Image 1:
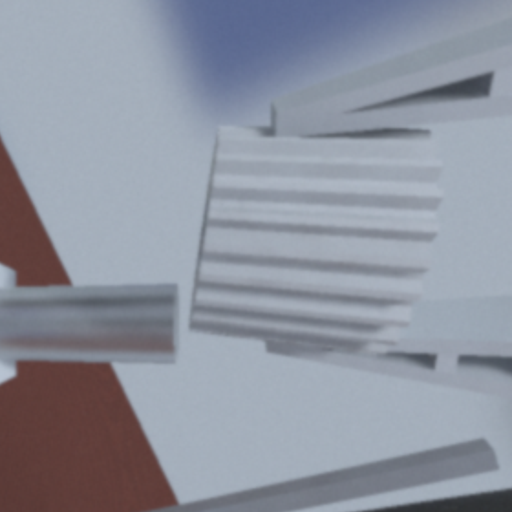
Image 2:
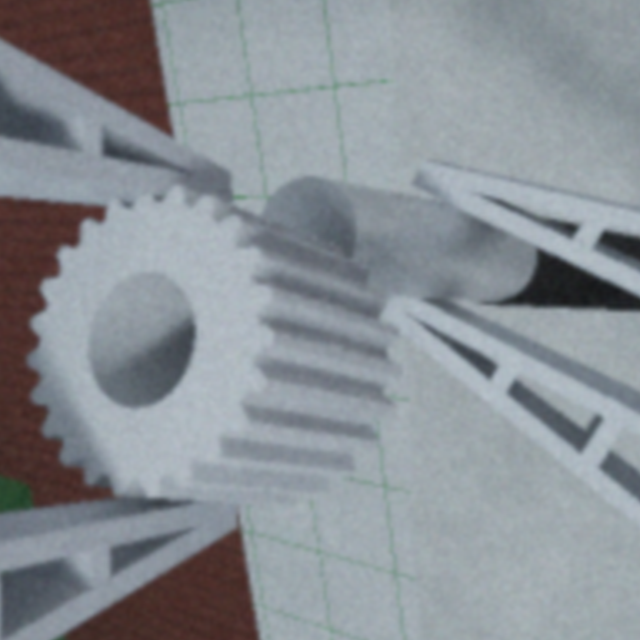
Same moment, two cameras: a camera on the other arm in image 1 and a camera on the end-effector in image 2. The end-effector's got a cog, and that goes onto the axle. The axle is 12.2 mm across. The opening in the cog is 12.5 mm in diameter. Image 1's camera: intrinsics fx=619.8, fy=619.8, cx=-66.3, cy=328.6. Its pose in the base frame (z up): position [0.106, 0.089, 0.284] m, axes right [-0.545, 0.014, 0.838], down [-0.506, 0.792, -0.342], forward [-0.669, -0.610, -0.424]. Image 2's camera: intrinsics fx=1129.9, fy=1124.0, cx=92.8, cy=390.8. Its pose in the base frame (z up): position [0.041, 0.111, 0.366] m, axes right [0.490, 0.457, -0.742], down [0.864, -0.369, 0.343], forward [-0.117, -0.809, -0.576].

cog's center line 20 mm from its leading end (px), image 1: (371, 243)
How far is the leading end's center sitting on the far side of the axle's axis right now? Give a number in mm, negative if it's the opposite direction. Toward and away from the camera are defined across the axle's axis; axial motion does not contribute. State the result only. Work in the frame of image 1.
-5.5
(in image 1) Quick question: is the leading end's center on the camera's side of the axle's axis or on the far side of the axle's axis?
camera's side
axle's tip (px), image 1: (176, 323)
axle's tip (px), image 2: (305, 234)
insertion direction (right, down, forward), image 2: [0.67, -0.04, 0.74]
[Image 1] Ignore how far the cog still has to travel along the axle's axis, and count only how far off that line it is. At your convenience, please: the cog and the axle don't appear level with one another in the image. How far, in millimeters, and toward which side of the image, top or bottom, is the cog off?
Toward the top, 13.2 mm
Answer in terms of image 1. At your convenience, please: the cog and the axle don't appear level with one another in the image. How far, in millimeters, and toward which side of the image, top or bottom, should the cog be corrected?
Toward the bottom, 13.2 mm
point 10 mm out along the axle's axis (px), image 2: (250, 227)
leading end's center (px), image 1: (203, 231)
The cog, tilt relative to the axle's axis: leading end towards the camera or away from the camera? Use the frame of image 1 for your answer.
towards
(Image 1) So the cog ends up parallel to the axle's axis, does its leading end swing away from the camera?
yes
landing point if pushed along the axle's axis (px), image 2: (297, 369)
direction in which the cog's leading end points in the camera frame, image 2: [0.67, 0.11, 0.74]
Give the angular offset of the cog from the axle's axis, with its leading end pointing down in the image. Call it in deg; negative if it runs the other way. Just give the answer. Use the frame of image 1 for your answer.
-8
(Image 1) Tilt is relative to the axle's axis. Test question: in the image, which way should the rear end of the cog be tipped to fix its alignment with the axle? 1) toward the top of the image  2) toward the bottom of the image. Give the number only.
1
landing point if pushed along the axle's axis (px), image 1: (174, 233)
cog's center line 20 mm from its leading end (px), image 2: (157, 343)
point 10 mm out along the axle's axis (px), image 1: (250, 323)
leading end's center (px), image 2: (277, 370)
